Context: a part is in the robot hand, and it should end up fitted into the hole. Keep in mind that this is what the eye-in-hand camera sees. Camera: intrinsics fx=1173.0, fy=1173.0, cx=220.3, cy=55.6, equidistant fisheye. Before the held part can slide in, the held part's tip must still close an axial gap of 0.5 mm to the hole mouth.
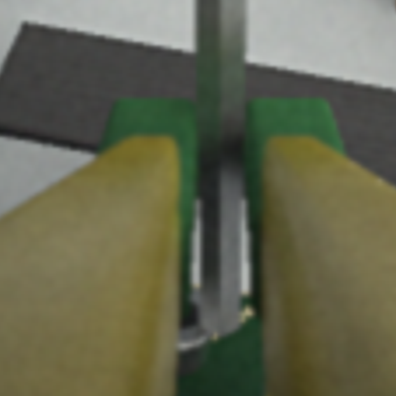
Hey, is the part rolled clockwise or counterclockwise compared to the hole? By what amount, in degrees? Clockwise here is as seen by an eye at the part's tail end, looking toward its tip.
4 degrees counterclockwise
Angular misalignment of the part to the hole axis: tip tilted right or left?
right
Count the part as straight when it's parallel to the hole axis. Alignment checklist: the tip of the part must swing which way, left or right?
left
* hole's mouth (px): (177, 312)
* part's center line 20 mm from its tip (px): (220, 212)
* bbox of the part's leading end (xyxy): [201, 303, 240, 337]
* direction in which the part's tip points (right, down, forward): [0.00, 0.73, 0.68]
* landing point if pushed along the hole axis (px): (220, 322)
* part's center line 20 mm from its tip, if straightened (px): (251, 215)
